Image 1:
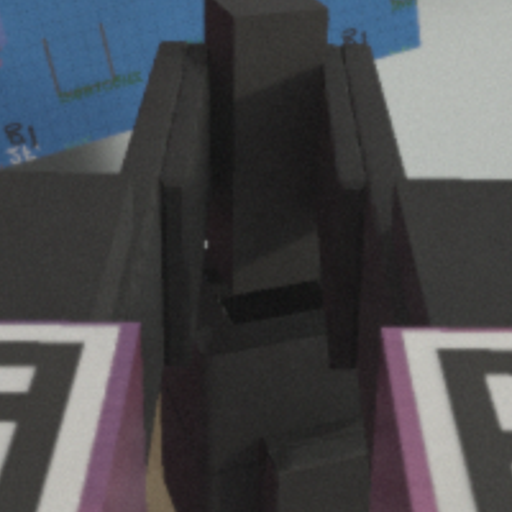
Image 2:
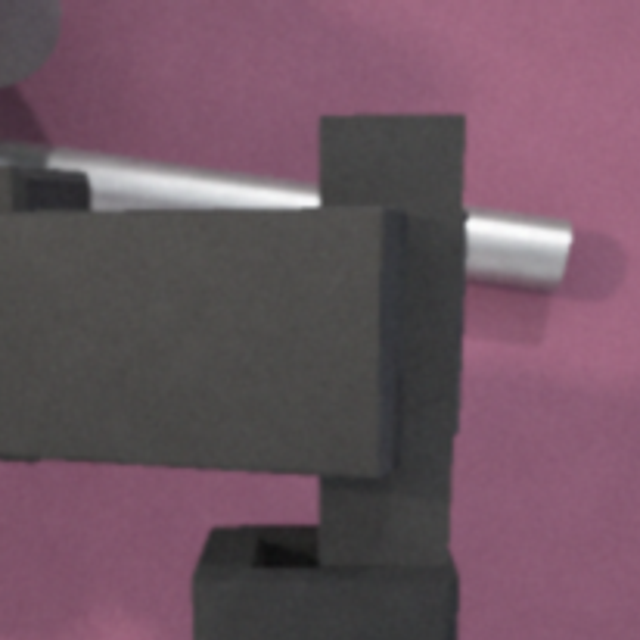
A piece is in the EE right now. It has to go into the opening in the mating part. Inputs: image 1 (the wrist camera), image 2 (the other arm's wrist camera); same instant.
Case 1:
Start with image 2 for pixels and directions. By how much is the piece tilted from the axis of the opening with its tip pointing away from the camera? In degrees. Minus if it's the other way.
0

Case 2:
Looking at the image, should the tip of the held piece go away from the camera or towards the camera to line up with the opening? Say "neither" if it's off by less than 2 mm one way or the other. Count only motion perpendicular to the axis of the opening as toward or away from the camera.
neither

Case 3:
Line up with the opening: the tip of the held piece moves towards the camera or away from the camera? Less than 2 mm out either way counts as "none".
none

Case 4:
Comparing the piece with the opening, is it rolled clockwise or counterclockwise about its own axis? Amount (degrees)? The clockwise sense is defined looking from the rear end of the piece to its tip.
Counterclockwise, 1°

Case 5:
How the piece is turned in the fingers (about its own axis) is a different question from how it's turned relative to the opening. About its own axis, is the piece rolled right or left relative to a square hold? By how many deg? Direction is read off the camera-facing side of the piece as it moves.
Right, 21°

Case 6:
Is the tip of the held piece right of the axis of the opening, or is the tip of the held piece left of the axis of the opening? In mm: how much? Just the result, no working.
Right, 4.4 mm
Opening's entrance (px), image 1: (265, 287)
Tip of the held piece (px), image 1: (260, 264)
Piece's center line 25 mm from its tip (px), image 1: (263, 52)
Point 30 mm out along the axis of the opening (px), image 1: (269, 20)
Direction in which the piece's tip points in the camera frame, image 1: [-0.01, 0.93, 0.37]
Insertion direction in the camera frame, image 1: [-0.01, 0.93, 0.37]
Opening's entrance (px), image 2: (325, 551)
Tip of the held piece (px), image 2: (380, 551)
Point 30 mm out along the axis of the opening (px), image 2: (326, 135)
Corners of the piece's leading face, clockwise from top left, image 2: (318, 538), (436, 537), (448, 566), (319, 567)
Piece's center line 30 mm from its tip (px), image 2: (388, 131)
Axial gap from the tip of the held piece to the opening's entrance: 0.2 mm
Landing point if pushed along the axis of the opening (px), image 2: (380, 554)
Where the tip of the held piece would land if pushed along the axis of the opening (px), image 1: (260, 265)
